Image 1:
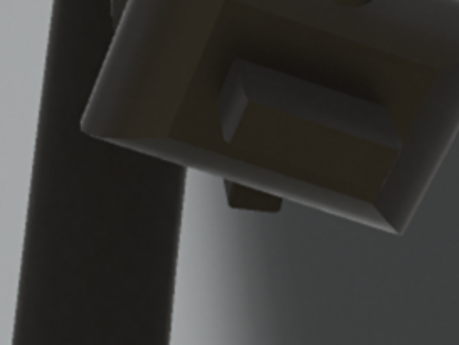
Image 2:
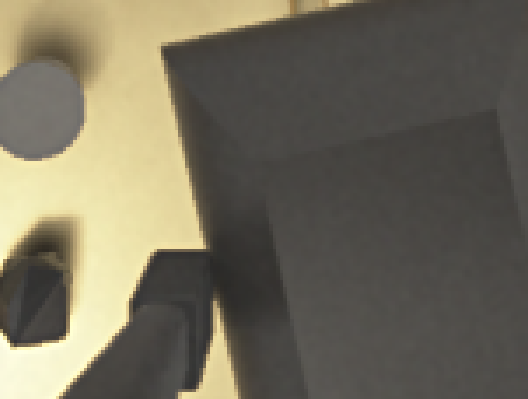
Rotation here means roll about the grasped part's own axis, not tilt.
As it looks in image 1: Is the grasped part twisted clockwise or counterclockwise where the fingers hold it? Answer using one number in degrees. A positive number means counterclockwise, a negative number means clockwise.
-12
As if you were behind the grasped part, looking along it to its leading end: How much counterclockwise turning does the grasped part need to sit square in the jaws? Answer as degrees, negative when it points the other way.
-12
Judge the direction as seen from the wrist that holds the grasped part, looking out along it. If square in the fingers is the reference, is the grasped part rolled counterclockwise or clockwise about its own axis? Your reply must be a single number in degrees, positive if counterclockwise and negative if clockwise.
12
